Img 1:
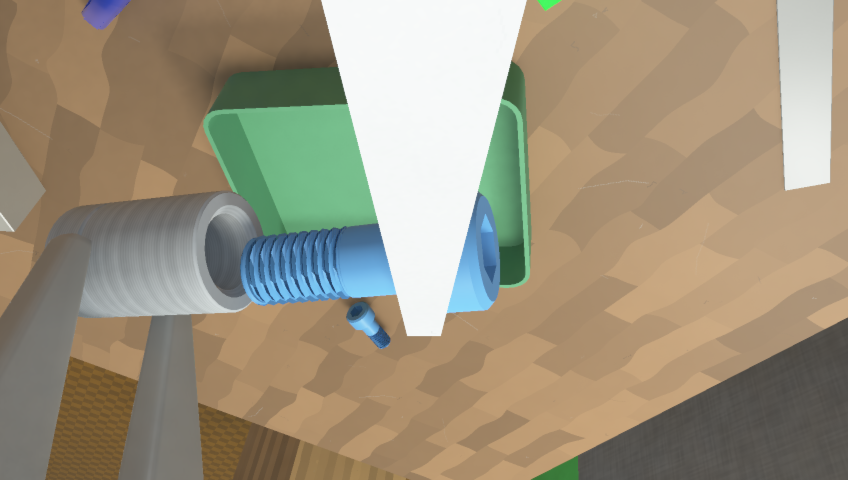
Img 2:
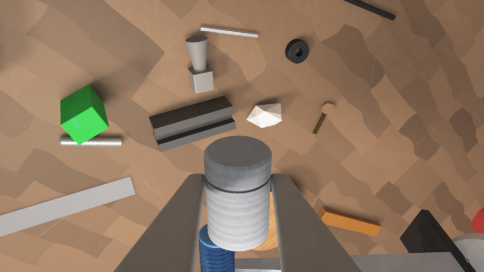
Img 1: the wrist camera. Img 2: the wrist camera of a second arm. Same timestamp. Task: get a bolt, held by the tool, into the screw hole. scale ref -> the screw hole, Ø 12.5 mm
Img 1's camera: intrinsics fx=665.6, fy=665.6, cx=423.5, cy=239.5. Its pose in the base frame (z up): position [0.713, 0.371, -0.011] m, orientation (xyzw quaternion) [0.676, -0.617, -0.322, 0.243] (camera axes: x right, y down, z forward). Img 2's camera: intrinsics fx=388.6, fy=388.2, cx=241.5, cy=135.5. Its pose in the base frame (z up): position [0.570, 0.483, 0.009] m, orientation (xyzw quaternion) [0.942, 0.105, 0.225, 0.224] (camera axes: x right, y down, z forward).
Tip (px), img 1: [258, 271]
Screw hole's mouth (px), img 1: [233, 251]
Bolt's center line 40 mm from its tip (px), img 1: [487, 248]
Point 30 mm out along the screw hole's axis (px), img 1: [407, 238]
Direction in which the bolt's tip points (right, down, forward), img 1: [-0.95, 0.10, 0.30]
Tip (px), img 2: [216, 233]
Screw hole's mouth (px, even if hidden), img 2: [238, 229]
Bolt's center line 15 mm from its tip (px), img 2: [217, 265]
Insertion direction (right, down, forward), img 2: [0.00, -0.88, -0.47]
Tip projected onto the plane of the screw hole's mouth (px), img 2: [216, 232]
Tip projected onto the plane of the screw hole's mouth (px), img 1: [256, 271]
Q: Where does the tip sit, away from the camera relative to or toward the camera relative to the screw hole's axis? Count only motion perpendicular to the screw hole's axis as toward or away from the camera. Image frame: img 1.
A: Away
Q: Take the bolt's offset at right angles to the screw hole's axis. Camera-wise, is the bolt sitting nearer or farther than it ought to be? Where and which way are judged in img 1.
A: farther
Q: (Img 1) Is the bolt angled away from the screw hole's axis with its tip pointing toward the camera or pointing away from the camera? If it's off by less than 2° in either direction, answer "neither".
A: neither
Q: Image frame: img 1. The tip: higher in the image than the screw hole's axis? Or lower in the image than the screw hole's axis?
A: Lower
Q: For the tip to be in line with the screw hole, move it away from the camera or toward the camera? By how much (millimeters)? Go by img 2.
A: Away, 0.8 mm
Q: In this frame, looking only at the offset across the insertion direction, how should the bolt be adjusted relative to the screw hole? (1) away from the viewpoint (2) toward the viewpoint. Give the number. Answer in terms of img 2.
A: 1
